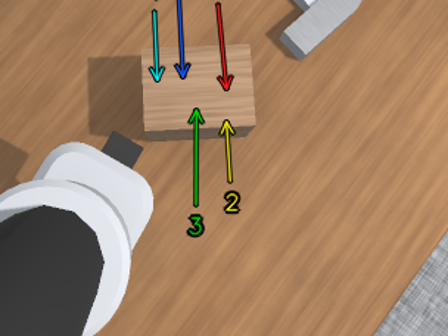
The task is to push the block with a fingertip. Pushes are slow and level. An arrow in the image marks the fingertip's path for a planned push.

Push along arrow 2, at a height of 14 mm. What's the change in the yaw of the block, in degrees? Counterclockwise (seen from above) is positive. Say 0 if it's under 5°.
38
